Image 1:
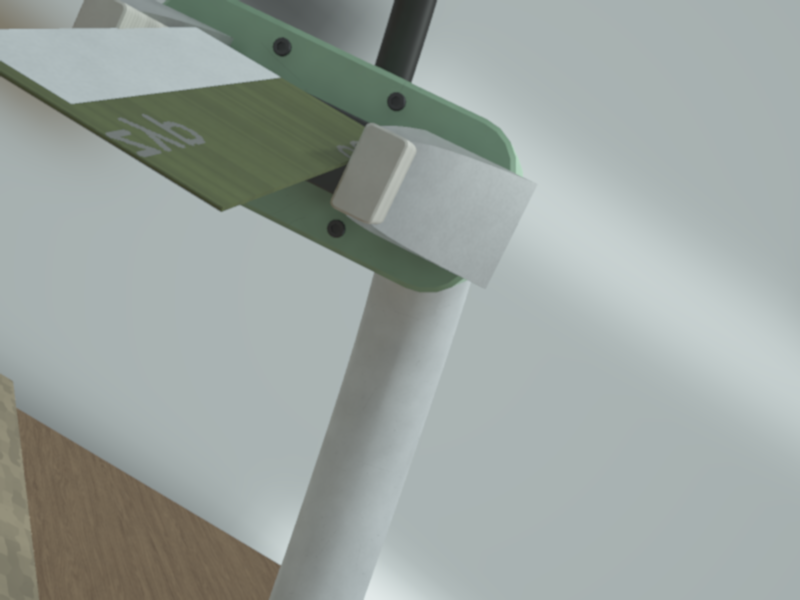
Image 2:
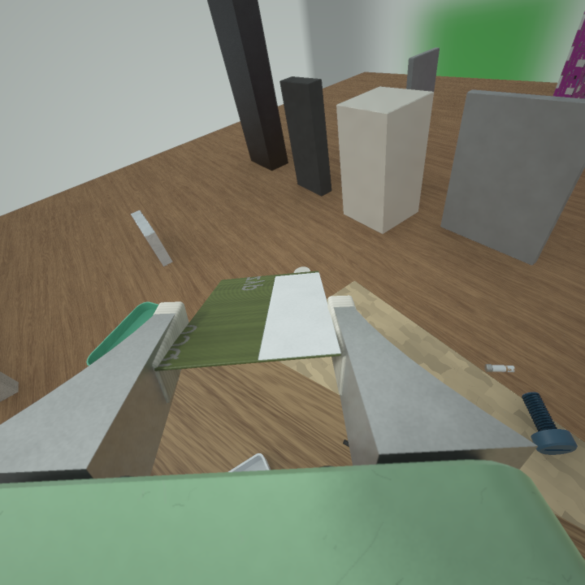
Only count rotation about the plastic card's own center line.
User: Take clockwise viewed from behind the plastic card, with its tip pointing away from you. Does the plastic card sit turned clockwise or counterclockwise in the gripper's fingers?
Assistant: Counterclockwise

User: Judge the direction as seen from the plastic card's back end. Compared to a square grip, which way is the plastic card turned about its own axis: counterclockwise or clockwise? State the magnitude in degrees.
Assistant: Counterclockwise, 4.2°
